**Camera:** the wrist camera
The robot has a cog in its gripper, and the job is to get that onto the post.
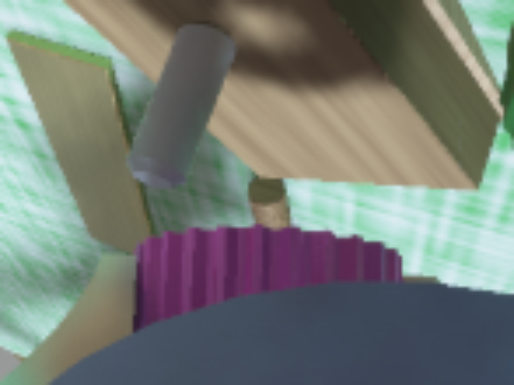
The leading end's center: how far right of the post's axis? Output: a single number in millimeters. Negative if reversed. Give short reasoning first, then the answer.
Leading end at (263, 256), post at (152, 180)
Gap along the axis ≈ 7.1 mm
Pushed straight on, it lands at (276, 220)
Its miss has a component of 129.8 px right
Scale that way ≈ 5.65 px/mm
Offset = 129.8 / 5.65 = 23.0 mm
=> +23.0

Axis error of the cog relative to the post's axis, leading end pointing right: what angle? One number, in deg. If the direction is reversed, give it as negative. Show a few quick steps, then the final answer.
Leading end at (263, 256)
10 mm back along its center line: (261, 313)
If it were straight, that would be at (244, 309)
The difference has a component of 17.5 px right
At about 6.03 px/mm, that's 17.5 / 6.03 = 2.9 mm
Its back end leans asin(2.9 / 10) = 17° that way, so its leading end points left
=> -17
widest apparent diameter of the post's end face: 42 px
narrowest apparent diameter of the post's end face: 12 px
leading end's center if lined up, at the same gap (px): (138, 215)
